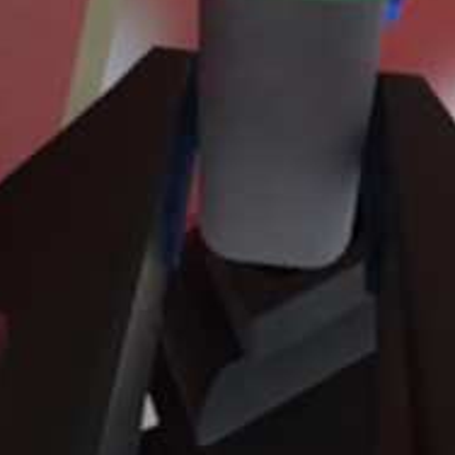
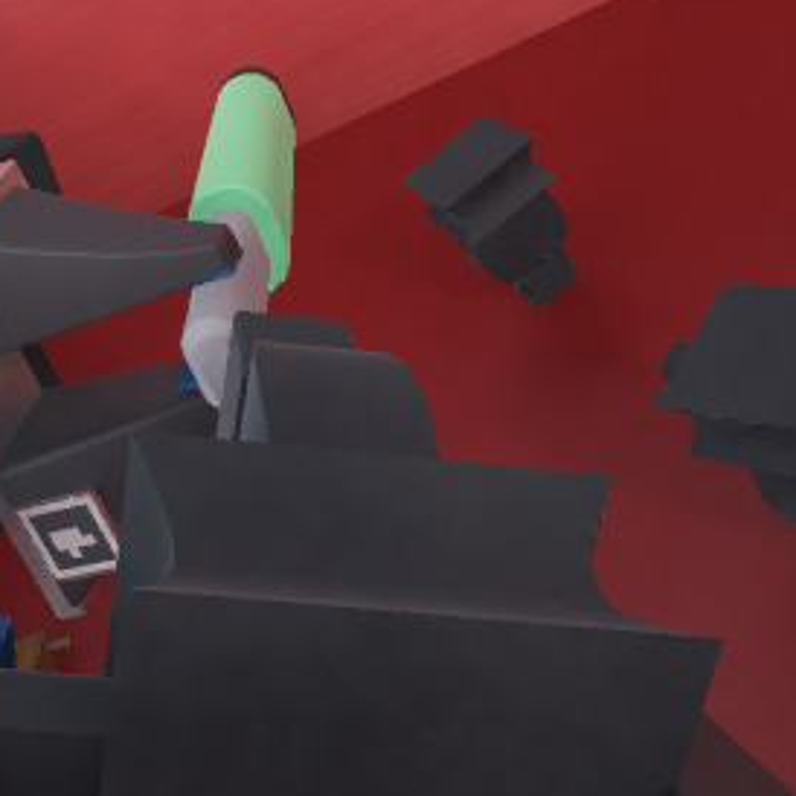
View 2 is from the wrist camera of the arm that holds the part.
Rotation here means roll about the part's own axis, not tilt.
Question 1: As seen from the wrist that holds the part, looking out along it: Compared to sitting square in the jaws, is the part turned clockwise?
yes

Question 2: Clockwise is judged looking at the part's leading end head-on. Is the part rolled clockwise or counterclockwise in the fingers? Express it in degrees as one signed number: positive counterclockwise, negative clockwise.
5.9

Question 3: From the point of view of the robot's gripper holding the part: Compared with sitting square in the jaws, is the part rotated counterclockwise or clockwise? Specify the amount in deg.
clockwise, 5.9°
